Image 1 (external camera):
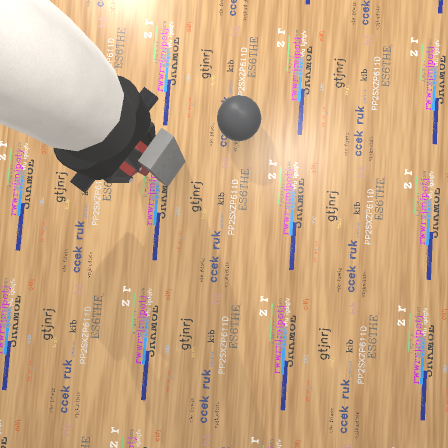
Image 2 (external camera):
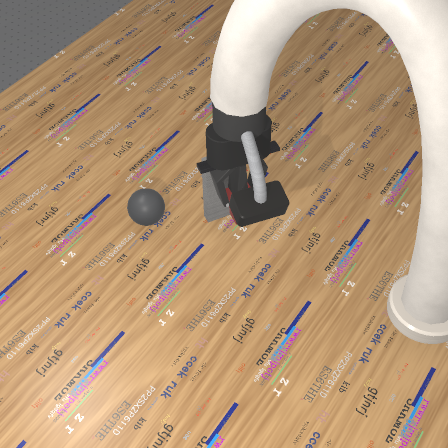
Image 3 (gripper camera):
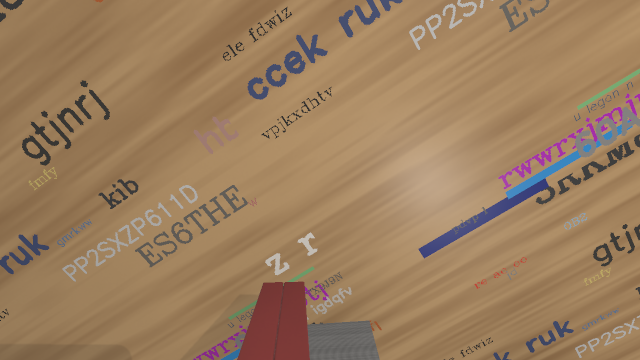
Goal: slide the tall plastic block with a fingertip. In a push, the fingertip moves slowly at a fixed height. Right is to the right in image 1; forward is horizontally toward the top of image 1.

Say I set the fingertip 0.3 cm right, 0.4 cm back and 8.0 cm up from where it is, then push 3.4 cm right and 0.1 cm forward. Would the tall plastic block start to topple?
Yes.
